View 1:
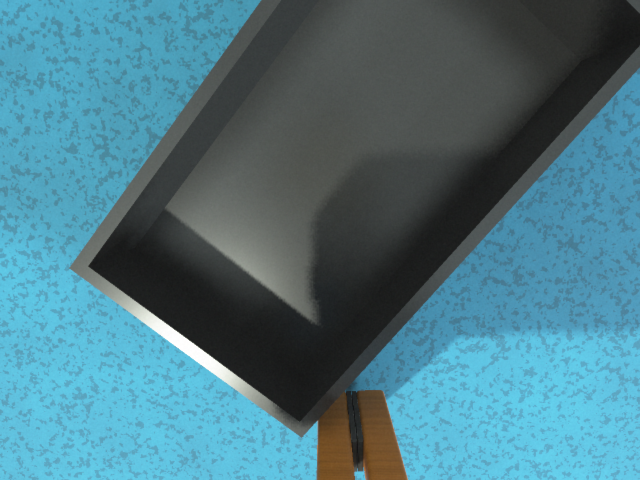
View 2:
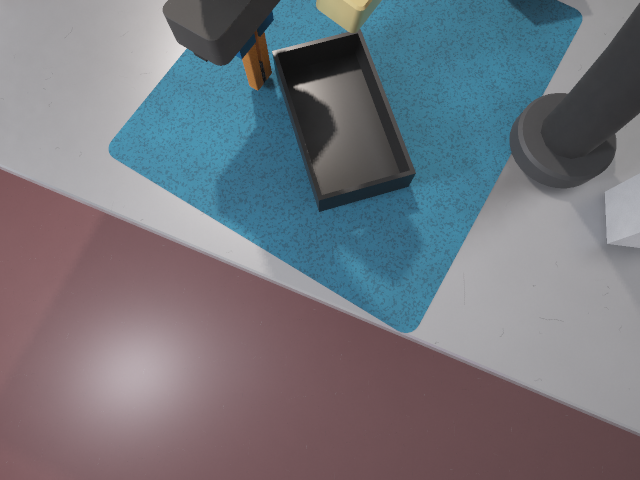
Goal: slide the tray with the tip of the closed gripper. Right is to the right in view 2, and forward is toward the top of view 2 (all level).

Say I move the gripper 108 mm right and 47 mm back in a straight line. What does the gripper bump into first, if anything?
The tray
